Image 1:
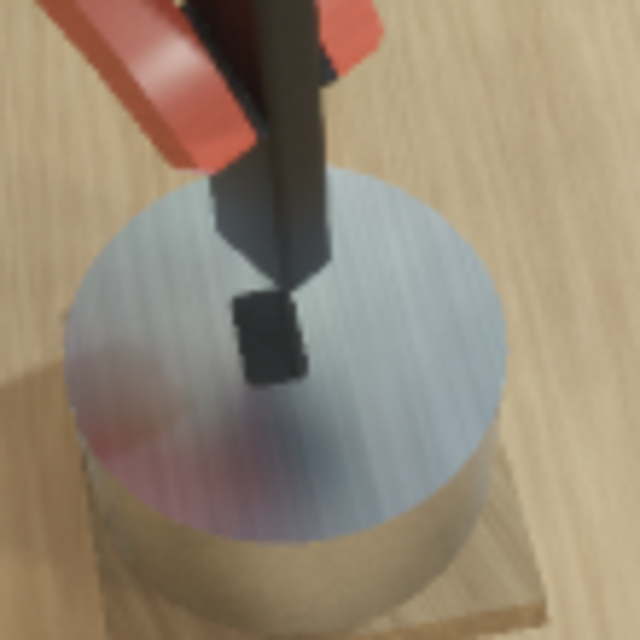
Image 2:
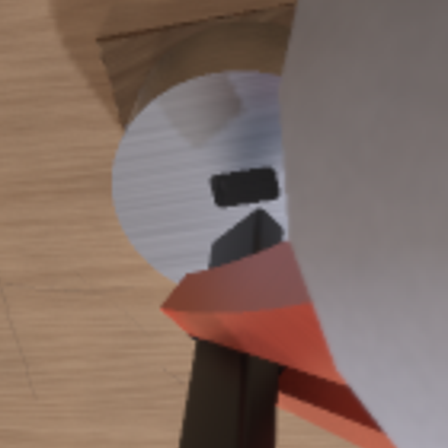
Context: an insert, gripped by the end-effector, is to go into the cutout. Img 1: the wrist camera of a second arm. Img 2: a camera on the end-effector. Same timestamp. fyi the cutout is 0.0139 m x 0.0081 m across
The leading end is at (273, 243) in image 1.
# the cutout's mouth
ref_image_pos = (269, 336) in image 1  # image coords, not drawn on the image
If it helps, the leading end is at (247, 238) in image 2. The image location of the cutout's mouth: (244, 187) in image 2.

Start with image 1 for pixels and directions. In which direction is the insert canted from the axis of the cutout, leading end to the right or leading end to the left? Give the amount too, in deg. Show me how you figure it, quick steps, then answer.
Leading end at (273, 243)
30 mm back along its center line: (255, 72)
If it were straight, that would be at (262, 74)
The difference has a component of 6.0 px to the left
At about 9.89 px/mm, that's 6.0 / 9.89 = 0.6 mm
Its back end leans asin(0.6 / 30) = 1° that way, so its leading end points to the right
Final answer: 1 degree right
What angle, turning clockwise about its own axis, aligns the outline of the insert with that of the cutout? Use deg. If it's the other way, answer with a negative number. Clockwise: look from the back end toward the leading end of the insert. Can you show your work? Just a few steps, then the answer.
Across its leading end, its midline runs from (248, 262) to (297, 224)
Matched to the cutout, that would run from (241, 249) to (305, 237)
So it's rolled about 32° anticlockwise
Final answer: 32
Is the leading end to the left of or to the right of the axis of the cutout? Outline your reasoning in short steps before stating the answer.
Leading end at (273, 243), cutout at (269, 336)
Gap along the axis ≈ 18.0 mm
Pushed straight in, it lands at (278, 325)
Its miss has a component of 10.2 px to the right
Scale that way ≈ 8.04 px/mm
Offset = 10.2 / 8.04 = 1.3 mm
Final answer: right
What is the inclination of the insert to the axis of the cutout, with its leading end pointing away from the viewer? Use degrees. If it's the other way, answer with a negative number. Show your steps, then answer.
Leading end at (273, 243)
30 mm back along its center line: (255, 72)
If it were straight, that would be at (262, 74)
The difference has a component of 1.9 px away from the viewer
At about 7.65 px/mm, that's 1.9 / 7.65 = 0.2 mm
Its back end leans asin(0.2 / 30) = 0° that way
Final answer: 0
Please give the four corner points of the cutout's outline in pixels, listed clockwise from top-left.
(227, 295), (291, 284), (312, 378), (246, 389)
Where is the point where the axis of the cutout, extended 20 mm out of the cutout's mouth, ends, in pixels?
(262, 244)
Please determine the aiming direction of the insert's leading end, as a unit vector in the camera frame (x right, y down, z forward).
[0.05, 0.52, 0.85]
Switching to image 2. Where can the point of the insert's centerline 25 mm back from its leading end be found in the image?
(239, 315)
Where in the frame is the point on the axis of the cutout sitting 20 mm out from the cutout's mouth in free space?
(238, 239)
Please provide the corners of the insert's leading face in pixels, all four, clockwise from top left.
(208, 245), (259, 205), (287, 231), (235, 270)
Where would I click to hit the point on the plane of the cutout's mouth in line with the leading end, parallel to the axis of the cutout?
(252, 192)
